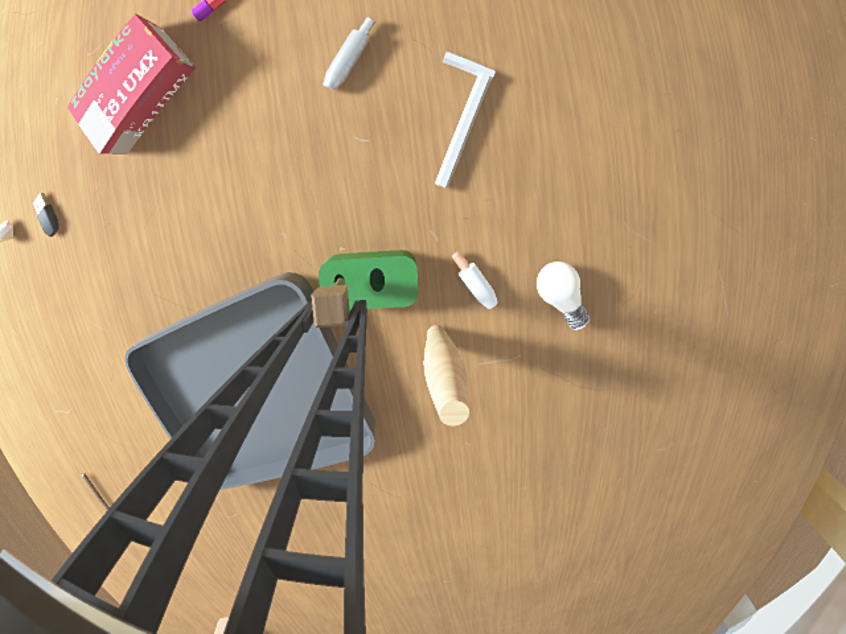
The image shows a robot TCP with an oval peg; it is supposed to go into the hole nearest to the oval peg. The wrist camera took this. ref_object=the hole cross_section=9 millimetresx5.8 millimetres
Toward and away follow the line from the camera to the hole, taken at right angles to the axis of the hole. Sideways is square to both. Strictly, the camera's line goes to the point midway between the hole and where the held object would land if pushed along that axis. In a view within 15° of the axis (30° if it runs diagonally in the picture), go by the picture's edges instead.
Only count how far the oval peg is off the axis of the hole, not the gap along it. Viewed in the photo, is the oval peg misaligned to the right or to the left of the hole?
Right
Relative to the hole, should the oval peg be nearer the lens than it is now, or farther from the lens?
Farther
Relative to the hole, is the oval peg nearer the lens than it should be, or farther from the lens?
Nearer
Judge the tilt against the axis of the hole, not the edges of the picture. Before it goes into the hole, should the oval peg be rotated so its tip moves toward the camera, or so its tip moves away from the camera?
It should be rotated so its tip moves toward the camera.
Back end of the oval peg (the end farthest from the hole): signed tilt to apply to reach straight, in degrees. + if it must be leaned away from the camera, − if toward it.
10°
